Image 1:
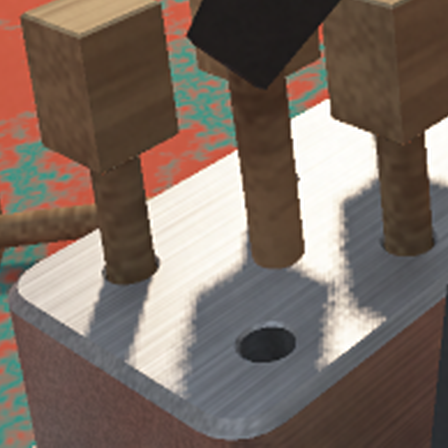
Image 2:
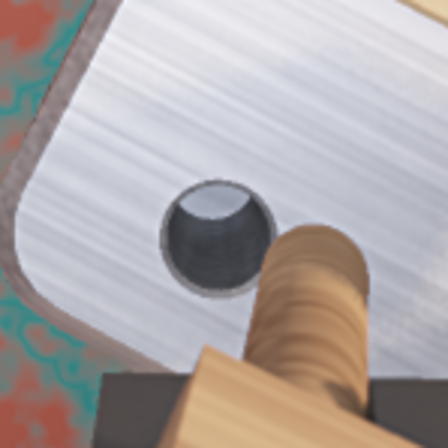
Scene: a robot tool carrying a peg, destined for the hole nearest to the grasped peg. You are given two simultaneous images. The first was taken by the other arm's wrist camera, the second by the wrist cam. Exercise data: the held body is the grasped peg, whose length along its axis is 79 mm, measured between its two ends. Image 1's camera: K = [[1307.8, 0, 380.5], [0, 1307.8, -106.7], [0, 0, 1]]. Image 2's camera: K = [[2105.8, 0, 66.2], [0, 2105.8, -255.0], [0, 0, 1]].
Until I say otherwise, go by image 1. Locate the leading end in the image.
(278, 251)

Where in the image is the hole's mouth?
(267, 341)

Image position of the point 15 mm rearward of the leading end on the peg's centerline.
(268, 169)

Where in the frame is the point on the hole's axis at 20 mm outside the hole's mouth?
(252, 225)

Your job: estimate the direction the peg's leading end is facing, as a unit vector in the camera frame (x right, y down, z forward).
[0.07, 0.91, 0.41]

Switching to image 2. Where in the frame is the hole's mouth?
(218, 239)

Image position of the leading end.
(315, 277)

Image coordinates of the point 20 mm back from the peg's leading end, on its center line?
(306, 350)

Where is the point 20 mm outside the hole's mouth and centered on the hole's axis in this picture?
(225, 293)

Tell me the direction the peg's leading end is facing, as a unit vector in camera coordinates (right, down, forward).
[0.15, 0.01, 0.99]

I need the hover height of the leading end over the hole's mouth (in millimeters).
11

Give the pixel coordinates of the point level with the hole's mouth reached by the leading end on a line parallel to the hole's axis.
(305, 248)

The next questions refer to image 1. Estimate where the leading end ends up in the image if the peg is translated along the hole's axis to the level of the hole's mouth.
(285, 313)

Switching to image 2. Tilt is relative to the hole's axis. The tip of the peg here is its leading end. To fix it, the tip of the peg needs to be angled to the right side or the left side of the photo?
It needs to be angled to the left side.

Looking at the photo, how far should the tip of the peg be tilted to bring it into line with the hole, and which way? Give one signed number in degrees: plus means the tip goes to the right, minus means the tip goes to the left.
-6°

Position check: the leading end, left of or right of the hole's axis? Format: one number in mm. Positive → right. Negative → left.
7

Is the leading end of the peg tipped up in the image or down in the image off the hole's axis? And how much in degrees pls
2° up

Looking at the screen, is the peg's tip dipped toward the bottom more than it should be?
No

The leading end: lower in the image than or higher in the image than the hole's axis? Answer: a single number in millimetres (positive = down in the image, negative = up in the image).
1

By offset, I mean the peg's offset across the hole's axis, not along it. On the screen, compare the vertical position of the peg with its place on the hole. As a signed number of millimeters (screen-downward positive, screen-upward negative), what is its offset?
+1 mm

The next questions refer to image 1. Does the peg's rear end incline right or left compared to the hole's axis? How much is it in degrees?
0°
